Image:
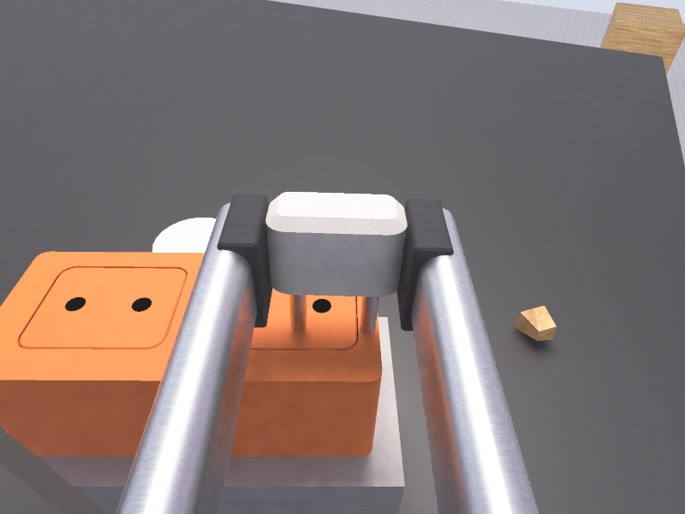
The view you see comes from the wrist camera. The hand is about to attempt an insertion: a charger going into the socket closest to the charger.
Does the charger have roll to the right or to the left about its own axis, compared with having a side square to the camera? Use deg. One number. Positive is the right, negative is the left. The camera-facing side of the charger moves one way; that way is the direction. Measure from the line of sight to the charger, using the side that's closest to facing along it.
0
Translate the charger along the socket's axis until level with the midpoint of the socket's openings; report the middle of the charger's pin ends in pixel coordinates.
[333, 329]
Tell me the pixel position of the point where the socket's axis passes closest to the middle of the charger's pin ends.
[289, 304]
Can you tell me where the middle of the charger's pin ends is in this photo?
[333, 328]
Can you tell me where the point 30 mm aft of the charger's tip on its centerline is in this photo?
[336, 240]
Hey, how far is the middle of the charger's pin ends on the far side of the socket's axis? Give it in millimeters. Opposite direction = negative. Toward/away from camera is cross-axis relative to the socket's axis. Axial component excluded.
-10
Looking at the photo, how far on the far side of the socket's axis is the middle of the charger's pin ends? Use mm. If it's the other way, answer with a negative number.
-10
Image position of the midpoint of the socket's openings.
[289, 305]
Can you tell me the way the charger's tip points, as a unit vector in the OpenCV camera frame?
[-0.03, 0.79, 0.61]
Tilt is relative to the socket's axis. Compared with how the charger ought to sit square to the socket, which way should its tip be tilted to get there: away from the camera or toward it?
Away from the camera
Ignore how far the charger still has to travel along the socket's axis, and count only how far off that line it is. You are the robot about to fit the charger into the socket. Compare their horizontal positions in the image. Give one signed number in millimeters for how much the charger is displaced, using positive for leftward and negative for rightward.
-12 mm
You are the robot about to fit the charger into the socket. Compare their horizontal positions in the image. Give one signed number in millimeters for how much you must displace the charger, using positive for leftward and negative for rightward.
+12 mm
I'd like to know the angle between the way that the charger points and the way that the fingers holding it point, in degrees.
94°
